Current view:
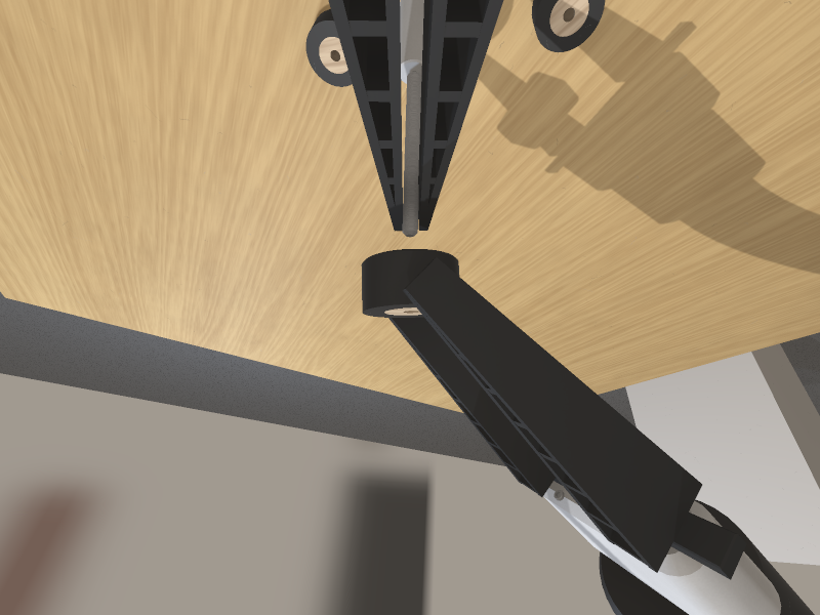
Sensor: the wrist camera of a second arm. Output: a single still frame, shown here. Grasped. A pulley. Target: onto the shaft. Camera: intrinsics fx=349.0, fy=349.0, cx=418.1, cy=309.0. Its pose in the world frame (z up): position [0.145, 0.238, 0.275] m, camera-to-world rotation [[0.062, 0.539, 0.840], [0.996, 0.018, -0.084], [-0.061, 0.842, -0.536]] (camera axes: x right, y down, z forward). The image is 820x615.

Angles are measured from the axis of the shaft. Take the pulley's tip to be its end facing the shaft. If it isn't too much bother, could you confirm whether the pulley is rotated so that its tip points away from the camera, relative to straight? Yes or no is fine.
Yes

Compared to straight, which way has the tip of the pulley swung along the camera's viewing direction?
Away from the camera

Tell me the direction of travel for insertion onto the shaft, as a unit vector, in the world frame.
[-0.46, 0.00, -0.89]

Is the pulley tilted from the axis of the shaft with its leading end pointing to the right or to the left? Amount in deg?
Left, 4°

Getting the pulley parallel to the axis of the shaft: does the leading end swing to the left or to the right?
Right

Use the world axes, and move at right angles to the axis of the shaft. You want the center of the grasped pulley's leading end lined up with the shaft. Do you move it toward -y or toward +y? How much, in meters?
-y, 0.001 m

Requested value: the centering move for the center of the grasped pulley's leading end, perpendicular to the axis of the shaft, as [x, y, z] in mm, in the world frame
[1.4, -0.6, -0.7]
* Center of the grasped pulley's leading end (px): (410, 263)
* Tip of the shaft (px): (409, 235)
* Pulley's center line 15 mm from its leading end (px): (411, 301)
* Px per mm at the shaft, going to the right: 2.5
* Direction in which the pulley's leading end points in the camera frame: [-0.04, -0.99, 0.14]
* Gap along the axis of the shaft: 0.011 m
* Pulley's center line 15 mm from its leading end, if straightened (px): (409, 301)
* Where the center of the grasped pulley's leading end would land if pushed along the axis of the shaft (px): (411, 234)
